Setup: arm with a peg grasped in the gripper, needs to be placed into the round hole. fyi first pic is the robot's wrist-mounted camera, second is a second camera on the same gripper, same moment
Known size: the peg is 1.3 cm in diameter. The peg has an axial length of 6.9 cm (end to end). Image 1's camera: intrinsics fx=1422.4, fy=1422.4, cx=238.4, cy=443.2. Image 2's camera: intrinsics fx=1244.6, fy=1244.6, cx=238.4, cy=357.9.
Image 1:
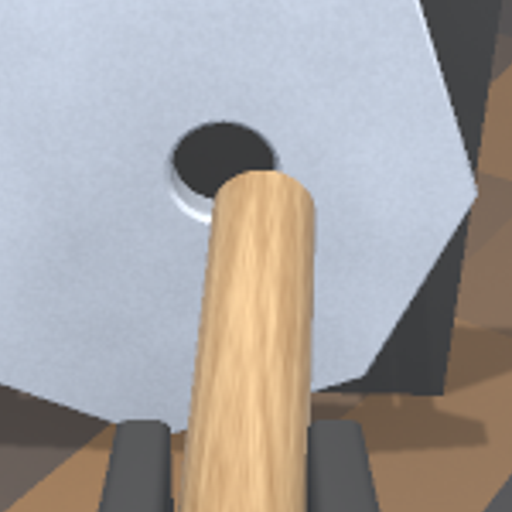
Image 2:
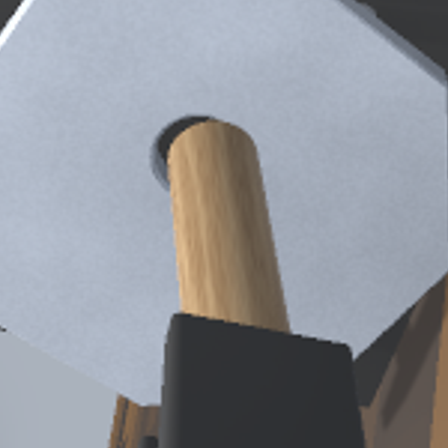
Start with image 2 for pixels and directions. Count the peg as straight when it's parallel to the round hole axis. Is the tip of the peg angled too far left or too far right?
Too far left

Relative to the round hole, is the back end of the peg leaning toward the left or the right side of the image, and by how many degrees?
Toward the right side, 6 degrees

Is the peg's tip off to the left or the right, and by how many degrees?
The left, 6°

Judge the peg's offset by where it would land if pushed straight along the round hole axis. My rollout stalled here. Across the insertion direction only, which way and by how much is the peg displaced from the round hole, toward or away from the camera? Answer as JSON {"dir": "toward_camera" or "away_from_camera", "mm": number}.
{"dir": "toward_camera", "mm": 5.0}

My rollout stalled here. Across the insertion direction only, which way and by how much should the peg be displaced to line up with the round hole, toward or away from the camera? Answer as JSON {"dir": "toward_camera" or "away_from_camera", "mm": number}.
{"dir": "away_from_camera", "mm": 5.0}

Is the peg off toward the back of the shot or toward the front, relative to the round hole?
Toward the front

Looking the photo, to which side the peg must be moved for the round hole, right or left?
Left

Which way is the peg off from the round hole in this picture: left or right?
right

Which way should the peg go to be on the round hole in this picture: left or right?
left

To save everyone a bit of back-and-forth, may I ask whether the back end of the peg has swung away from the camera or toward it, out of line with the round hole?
Away

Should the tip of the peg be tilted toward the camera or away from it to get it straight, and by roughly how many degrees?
Away from the camera, 4°
